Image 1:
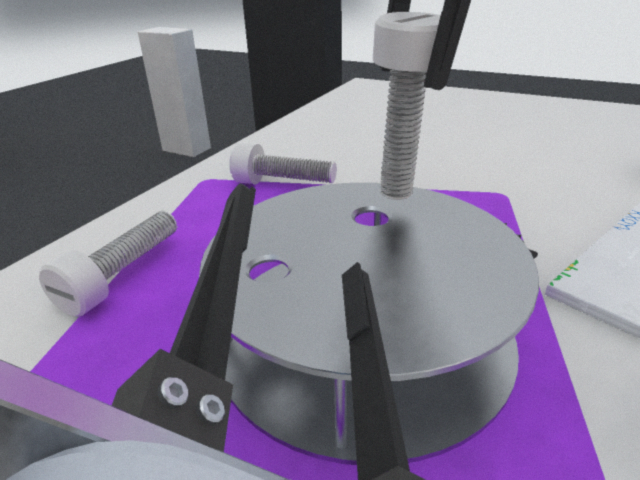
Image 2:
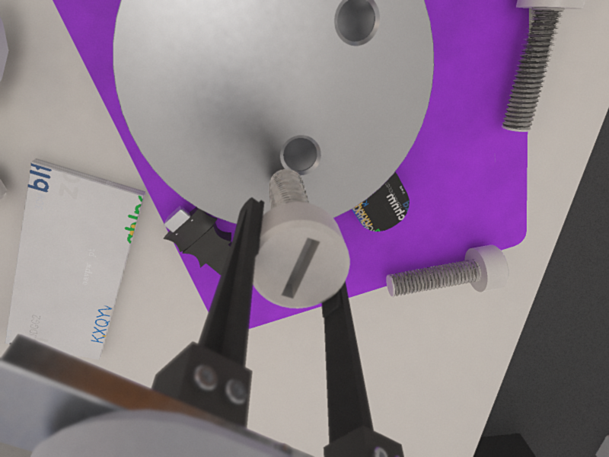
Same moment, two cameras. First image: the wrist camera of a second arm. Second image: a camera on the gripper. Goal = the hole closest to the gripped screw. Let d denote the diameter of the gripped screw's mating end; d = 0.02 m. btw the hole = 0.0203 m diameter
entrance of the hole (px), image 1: [371, 215]
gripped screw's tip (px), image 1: [395, 192]
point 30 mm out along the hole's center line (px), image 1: [373, 168]
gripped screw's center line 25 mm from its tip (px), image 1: [399, 153]
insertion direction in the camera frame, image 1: [0.03, 0.85, 0.53]
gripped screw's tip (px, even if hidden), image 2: [286, 184]
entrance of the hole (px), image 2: [300, 155]
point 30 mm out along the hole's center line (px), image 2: [308, 172]
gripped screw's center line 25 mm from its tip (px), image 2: [288, 200]
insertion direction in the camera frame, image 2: [-0.16, -0.47, 0.87]
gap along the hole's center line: 11 mm
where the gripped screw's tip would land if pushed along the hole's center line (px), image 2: [284, 178]
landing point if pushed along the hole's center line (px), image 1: [394, 208]
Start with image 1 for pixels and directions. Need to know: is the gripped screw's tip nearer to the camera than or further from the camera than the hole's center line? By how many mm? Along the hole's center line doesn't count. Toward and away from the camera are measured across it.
10 mm further
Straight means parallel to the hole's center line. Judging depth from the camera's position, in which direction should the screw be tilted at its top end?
Away from the camera's position
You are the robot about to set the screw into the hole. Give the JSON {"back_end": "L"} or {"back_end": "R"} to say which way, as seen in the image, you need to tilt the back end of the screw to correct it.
{"back_end": "L"}
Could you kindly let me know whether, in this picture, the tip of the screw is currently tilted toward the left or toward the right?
The tip is tilted toward the left.
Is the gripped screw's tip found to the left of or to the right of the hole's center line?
right
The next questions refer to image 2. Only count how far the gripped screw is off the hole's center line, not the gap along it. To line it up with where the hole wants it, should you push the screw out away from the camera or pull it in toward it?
Pull in
